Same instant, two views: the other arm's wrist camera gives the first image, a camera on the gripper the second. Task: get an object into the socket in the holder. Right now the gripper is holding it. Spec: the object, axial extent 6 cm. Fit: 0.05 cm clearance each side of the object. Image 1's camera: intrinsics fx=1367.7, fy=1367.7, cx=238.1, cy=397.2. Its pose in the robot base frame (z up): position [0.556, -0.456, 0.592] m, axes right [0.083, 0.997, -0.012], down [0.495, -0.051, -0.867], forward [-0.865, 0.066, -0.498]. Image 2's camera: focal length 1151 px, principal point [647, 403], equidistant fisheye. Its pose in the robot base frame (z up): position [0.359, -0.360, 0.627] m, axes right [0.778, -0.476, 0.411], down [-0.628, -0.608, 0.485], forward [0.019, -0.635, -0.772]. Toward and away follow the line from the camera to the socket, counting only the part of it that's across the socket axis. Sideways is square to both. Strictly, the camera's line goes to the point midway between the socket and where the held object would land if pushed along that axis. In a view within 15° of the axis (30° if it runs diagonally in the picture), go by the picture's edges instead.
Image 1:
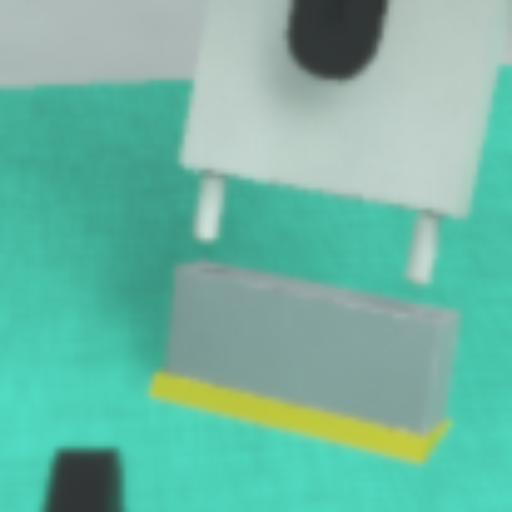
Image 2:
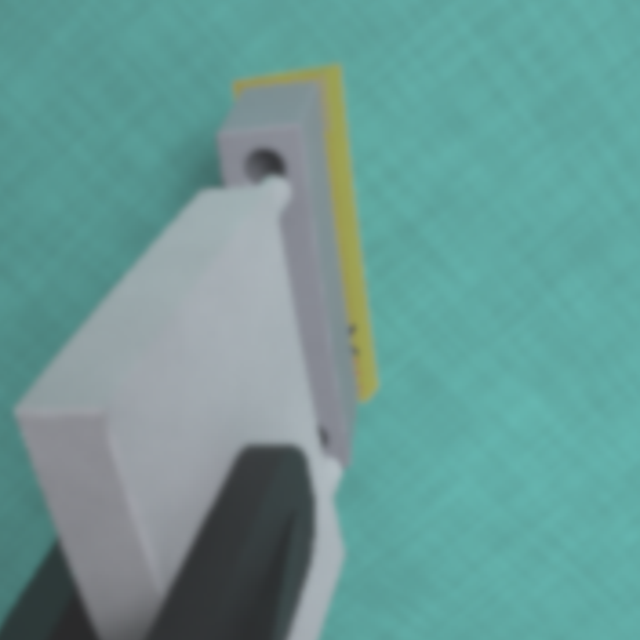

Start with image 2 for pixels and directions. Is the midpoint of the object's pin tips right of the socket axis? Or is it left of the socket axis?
right
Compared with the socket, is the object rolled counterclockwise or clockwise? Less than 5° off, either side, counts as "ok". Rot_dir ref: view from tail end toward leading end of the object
ok
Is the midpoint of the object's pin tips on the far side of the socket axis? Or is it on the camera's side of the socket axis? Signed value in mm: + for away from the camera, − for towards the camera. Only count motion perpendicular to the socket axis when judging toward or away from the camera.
0
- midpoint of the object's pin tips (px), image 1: [306, 261]
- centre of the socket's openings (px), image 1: [314, 289]
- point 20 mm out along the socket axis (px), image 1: [328, 179]
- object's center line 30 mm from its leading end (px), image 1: [338, 93]
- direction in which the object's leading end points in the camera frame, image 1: [-0.18, 0.97, 0.14]
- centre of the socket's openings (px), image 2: [285, 313]
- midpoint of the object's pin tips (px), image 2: [302, 337]
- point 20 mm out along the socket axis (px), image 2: [266, 389]
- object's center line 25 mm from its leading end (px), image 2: [247, 441]
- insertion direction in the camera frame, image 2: [-0.16, -0.53, 0.84]
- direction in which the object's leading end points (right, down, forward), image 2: [0.00, -0.52, 0.85]
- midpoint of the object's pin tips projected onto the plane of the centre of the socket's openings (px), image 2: [306, 318]
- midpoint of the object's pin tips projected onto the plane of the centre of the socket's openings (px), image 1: [302, 290]
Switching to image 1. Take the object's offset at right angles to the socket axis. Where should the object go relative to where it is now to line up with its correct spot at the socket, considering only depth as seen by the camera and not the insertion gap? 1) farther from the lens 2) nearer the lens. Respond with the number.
1
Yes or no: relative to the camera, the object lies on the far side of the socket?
No
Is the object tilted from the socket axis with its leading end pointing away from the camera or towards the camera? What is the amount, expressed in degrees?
towards, 8°
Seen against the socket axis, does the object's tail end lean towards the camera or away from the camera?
away
